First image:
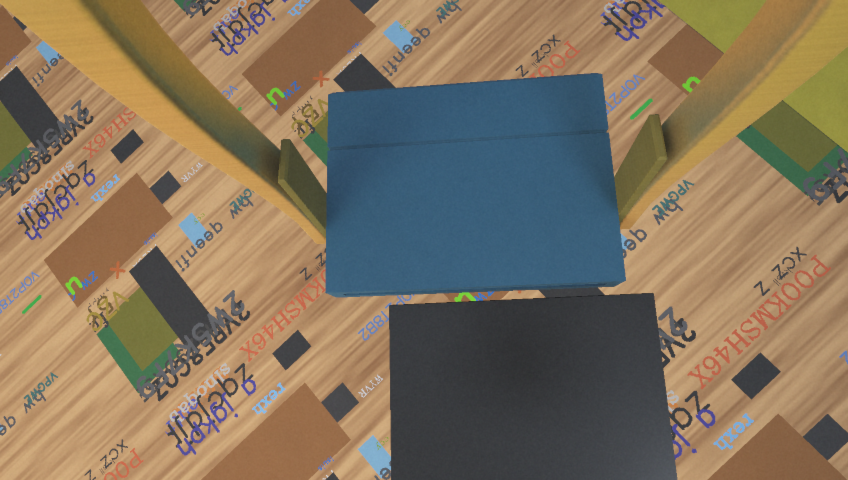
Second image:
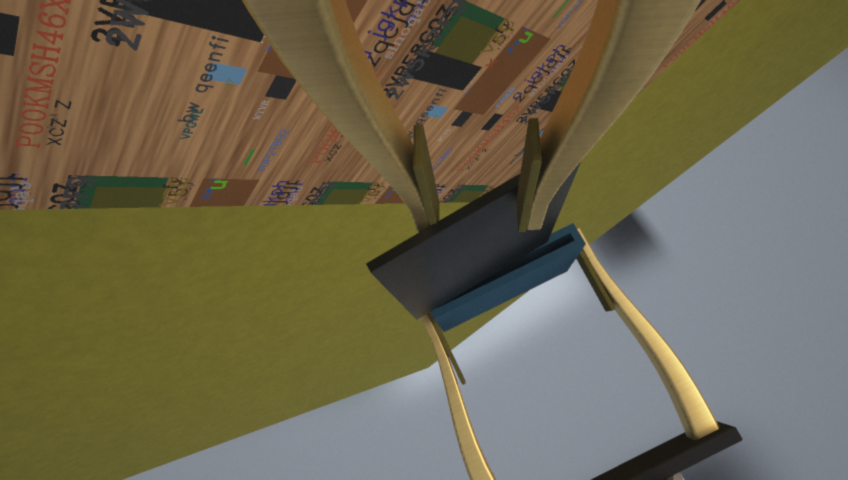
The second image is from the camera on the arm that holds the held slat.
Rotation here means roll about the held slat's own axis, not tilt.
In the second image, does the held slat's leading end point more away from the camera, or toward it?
away

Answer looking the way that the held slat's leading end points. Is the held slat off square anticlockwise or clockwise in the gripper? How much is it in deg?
30° anticlockwise
